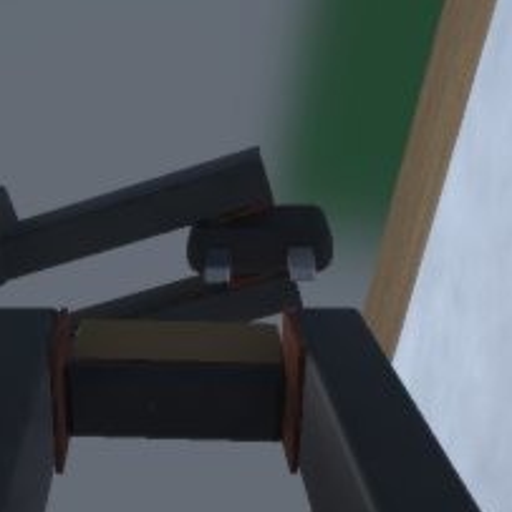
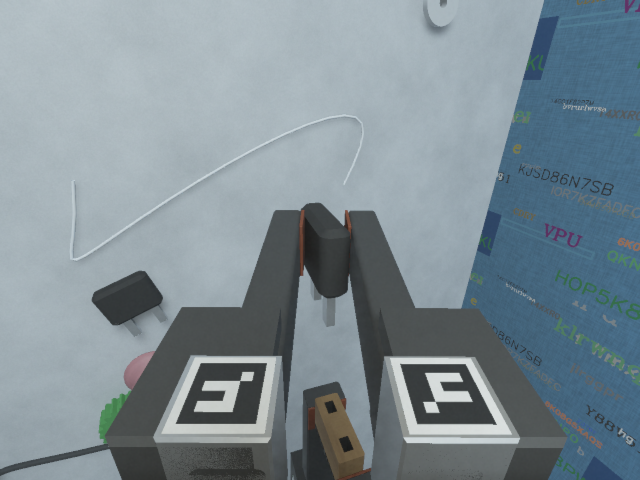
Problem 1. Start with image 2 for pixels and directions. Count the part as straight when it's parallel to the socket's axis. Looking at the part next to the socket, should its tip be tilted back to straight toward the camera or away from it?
Its tip should be tilted back away from the camera.

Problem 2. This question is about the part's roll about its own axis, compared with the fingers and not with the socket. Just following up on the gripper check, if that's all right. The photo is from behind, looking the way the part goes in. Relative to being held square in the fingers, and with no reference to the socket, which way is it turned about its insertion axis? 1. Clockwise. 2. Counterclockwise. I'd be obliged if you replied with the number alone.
2

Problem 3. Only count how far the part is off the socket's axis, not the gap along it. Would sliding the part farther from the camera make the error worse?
Yes

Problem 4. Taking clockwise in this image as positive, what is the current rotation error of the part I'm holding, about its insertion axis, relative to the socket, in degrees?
+2.6°

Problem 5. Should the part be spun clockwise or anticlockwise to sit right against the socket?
anticlockwise

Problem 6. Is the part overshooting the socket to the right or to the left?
left

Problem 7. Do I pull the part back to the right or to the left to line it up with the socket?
right

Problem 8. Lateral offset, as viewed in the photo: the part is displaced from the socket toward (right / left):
Left
